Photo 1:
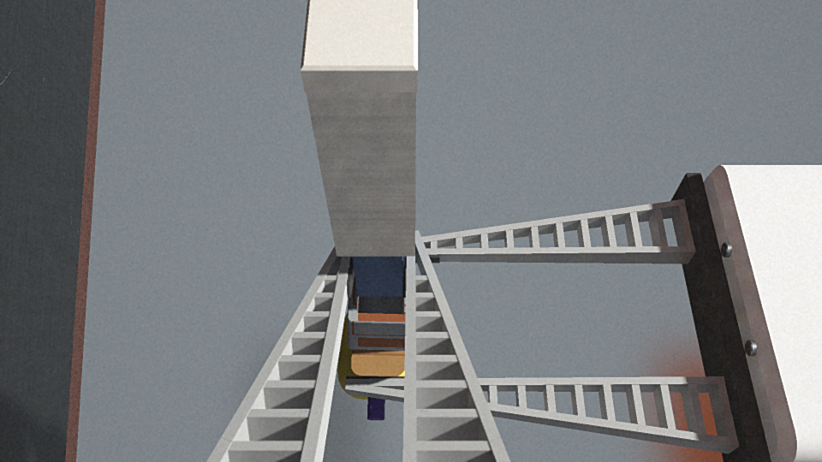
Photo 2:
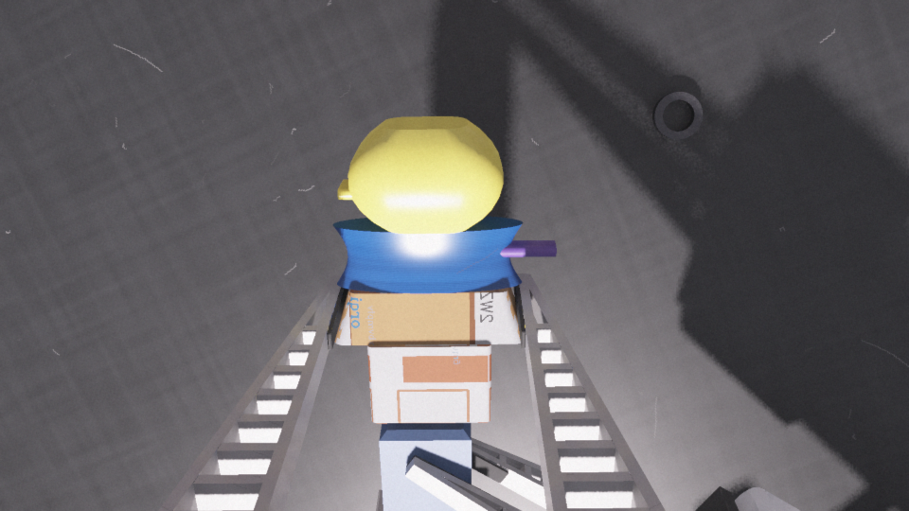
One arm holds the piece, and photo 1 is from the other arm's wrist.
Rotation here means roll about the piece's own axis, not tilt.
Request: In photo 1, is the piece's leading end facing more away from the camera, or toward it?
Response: toward
